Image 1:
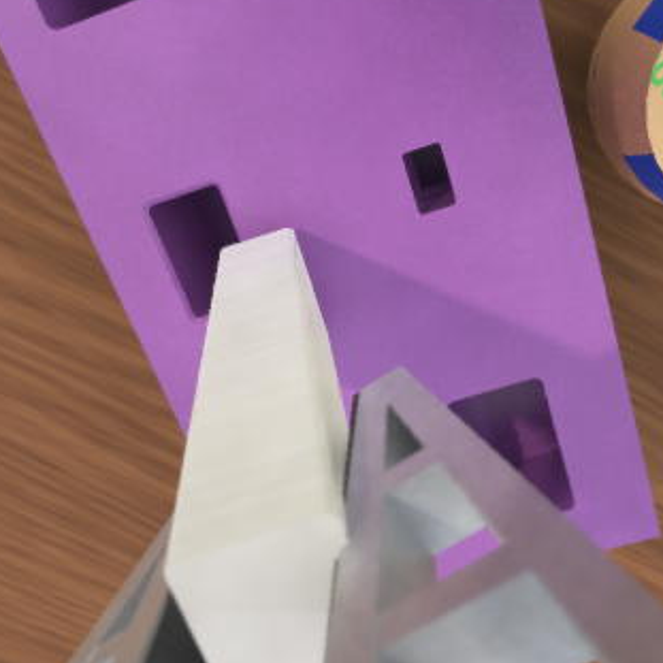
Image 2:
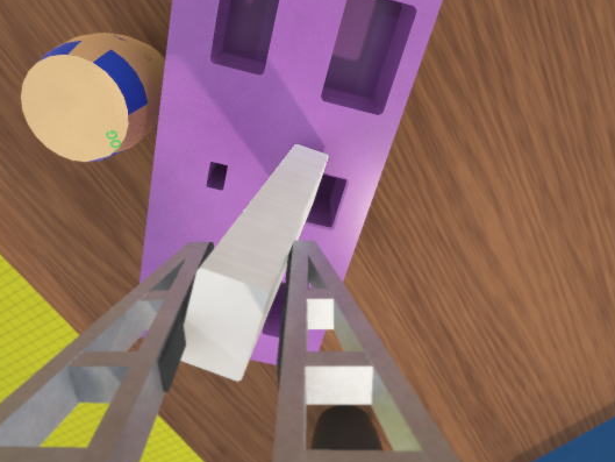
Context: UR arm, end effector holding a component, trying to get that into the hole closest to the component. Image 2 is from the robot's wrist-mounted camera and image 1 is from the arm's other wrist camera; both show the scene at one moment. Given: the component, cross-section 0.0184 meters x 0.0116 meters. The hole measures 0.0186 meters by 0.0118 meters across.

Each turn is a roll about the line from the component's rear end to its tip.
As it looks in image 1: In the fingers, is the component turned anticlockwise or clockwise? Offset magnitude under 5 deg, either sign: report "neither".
clockwise

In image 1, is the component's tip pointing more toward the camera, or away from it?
away

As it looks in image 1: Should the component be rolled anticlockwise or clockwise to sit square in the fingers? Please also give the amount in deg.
anticlockwise, 19 deg
